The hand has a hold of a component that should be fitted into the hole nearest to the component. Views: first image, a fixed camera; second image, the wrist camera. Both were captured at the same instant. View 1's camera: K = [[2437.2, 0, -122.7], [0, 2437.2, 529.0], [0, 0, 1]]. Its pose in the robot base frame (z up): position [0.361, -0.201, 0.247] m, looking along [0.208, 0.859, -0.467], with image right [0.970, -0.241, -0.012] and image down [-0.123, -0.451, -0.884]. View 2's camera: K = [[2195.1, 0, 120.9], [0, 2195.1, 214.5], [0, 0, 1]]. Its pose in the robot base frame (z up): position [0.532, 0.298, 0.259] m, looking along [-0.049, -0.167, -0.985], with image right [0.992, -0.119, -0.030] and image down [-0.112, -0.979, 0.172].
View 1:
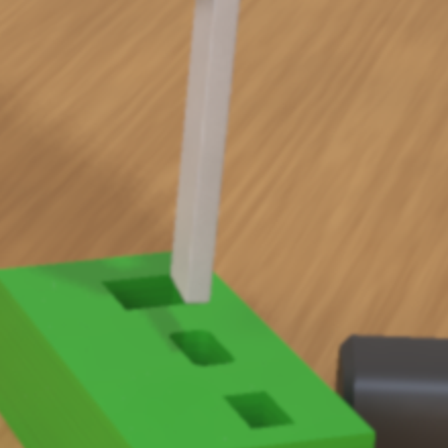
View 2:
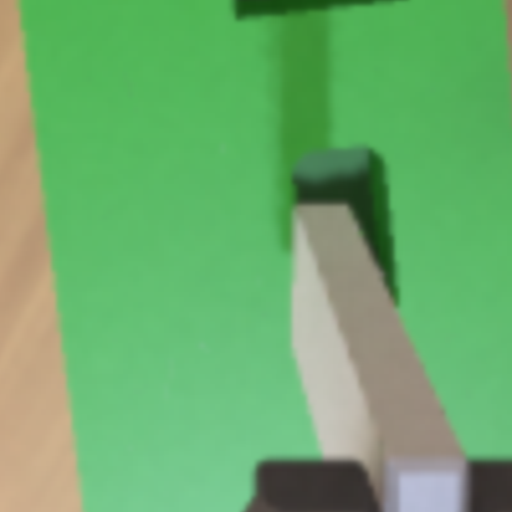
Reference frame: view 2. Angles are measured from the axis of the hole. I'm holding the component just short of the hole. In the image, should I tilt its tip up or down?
Down
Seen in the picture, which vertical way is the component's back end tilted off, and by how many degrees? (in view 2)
Down, 2.6°
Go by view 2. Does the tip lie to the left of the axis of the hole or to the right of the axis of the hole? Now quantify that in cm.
0.36 cm left
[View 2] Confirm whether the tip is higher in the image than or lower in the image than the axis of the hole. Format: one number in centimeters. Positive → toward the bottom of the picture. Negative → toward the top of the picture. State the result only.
+0.11
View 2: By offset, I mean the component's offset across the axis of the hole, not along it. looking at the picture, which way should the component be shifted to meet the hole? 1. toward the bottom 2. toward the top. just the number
2
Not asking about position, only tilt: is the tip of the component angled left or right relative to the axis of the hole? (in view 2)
Left
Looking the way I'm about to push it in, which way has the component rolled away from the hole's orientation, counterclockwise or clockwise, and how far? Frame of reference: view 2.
Clockwise, 6.9°.
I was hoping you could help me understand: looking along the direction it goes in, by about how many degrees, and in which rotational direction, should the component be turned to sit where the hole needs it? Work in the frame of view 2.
6.9° counterclockwise
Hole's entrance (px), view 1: (201, 347)
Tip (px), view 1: (189, 291)
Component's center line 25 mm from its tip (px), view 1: (200, 181)
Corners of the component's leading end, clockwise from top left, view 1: (172, 278), (191, 277), (206, 304), (187, 304)
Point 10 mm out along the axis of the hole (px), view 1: (203, 304)
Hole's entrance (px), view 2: (346, 238)
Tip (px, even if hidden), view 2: (319, 275)
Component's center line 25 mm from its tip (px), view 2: (344, 345)
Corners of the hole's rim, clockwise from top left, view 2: (289, 154), (383, 143), (401, 322), (308, 332)
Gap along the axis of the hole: 1.39 cm
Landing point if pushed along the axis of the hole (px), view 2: (311, 248)
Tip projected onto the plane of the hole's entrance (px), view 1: (186, 350)
